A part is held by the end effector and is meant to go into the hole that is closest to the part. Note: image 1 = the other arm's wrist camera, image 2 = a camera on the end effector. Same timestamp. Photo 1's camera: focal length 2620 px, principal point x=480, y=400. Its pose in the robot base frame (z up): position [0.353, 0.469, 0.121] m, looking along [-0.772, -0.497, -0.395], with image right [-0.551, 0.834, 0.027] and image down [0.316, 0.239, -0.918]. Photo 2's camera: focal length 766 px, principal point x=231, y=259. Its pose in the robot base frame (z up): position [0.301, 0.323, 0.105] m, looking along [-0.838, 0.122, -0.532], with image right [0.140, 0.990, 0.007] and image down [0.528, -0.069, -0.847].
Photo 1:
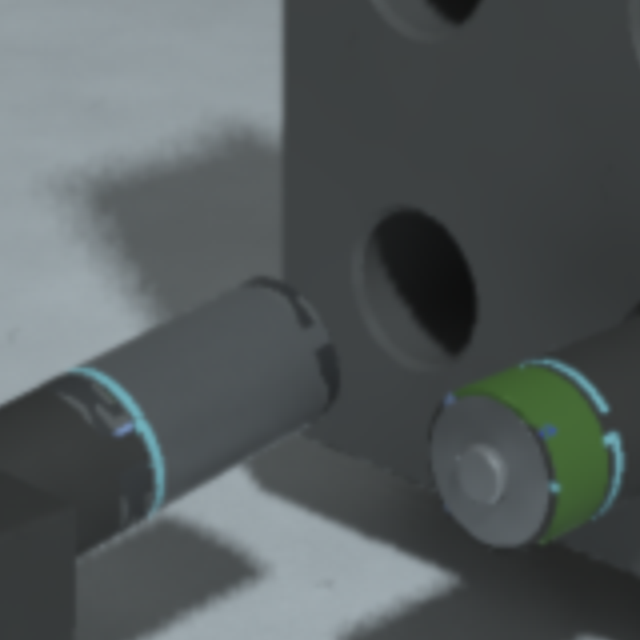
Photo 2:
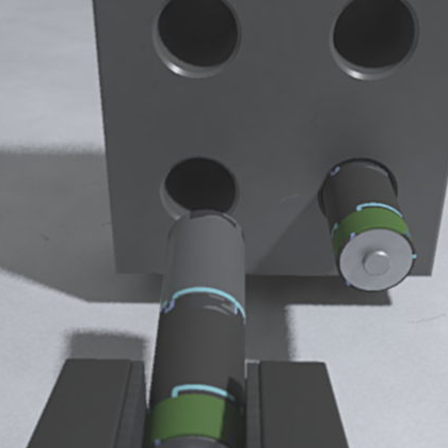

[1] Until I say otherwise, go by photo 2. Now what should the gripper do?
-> Tilt the part's rear end 8° toward the viewer, pivoting on its tip. Move the part 0.22 cm to the left. Then guide it straight in.
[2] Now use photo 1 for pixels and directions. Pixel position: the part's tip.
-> x=286, y=347
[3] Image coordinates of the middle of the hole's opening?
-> x=413, y=289
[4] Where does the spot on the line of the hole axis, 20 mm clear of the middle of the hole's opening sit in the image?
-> x=261, y=344
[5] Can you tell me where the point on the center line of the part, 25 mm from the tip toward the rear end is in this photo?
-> x=74, y=462
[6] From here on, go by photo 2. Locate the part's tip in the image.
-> x=206, y=239
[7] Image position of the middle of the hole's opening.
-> x=199, y=192
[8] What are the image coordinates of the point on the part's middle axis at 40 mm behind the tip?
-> x=196, y=408
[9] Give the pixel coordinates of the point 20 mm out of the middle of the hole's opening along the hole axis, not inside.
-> x=194, y=241
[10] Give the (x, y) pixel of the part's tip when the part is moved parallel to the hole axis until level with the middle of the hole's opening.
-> x=210, y=192
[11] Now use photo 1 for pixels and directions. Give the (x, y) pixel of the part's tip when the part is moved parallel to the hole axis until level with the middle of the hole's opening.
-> x=430, y=295
